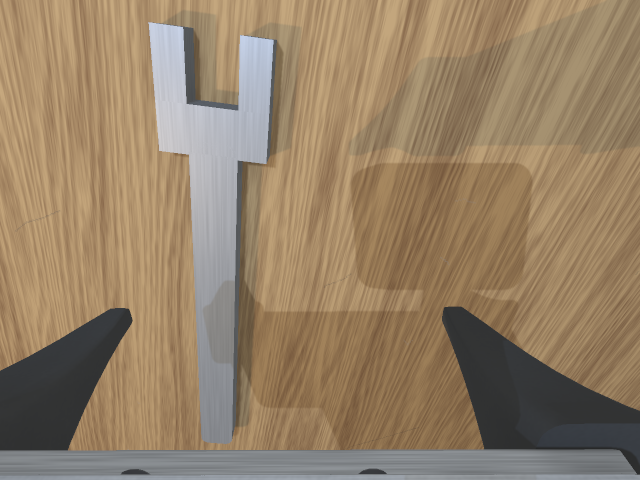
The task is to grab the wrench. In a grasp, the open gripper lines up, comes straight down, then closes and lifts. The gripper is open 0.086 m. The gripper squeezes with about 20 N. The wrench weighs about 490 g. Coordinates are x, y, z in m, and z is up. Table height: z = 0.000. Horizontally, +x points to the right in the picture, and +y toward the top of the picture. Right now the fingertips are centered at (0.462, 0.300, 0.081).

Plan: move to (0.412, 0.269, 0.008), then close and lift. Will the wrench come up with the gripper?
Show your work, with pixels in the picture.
Open fingertips: (112, 266) and (287, 265)
Their height above the table: 0.008 m
Way in: clear.
The fingers overlap it by 0.003 m from their tips.
Width at the pads: 0.019 m
Once gripped, the pads press on it about 5° from head-on.
Weight: about 490 g
Center of mass: (217, 274), 0.006 m horizontally from the middle of where it's gripped
The pads can hold that.
Answer: Yes
